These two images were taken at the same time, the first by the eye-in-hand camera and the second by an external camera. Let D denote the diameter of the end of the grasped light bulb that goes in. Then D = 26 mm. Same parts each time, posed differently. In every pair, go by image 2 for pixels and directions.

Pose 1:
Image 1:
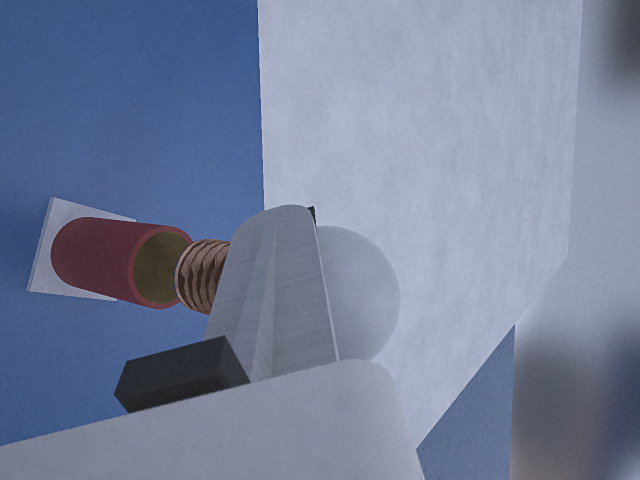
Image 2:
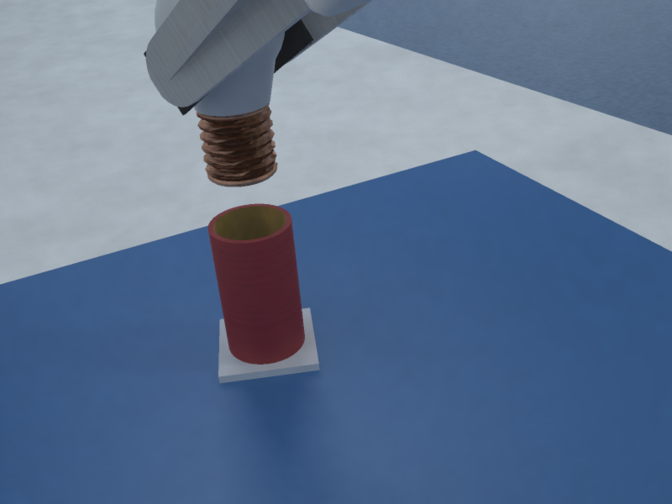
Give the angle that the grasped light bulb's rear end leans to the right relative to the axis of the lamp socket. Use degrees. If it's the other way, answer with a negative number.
0
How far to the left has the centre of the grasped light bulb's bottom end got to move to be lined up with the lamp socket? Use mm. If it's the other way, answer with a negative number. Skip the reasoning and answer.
0.0
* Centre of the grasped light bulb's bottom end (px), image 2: (242,172)
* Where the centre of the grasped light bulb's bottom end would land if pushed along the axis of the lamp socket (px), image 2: (249,222)

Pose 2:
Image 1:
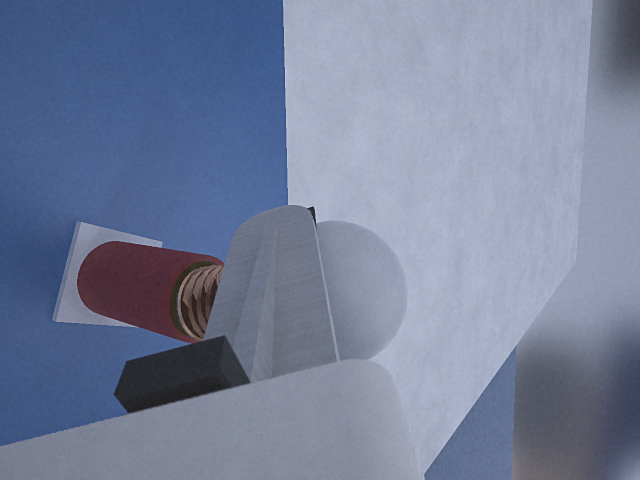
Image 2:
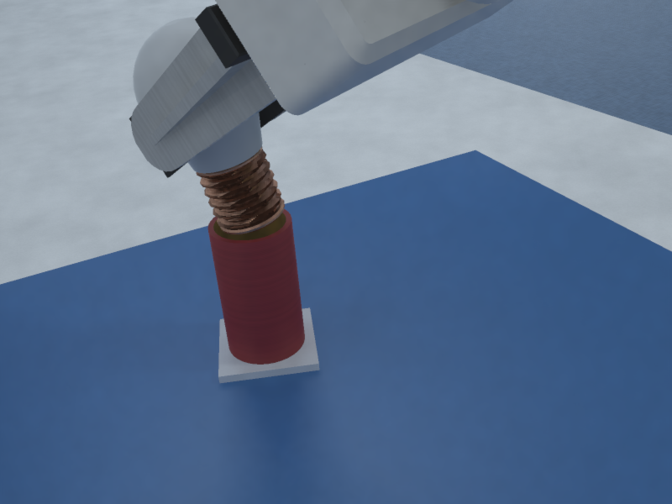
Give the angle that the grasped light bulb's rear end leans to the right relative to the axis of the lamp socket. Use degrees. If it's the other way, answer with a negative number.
-13
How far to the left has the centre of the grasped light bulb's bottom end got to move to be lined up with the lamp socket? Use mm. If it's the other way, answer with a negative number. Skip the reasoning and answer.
1.5
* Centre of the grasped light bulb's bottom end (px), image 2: (253,217)
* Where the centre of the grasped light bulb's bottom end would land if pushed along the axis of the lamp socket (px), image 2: (254,223)

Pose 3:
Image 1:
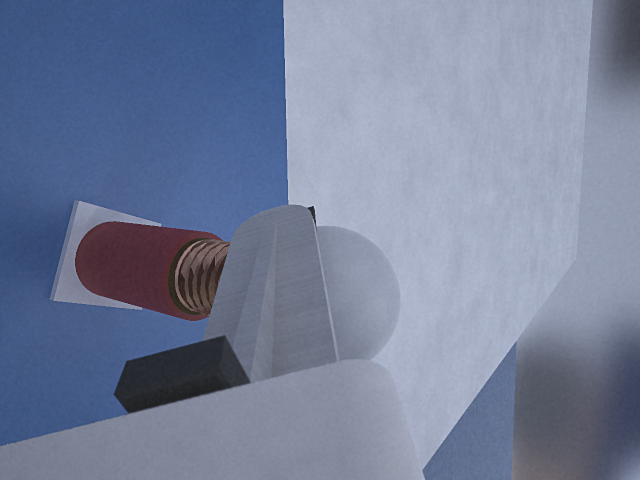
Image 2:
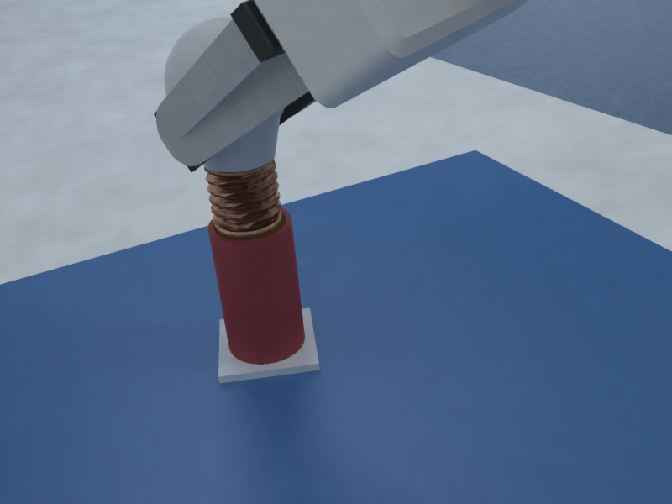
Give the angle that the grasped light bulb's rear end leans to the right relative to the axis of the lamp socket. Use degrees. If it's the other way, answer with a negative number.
0
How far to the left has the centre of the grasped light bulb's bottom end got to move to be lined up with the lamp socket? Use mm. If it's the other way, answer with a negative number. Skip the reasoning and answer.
-0.4
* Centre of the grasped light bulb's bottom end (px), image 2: (248,221)
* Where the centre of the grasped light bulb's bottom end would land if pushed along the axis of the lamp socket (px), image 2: (248,222)
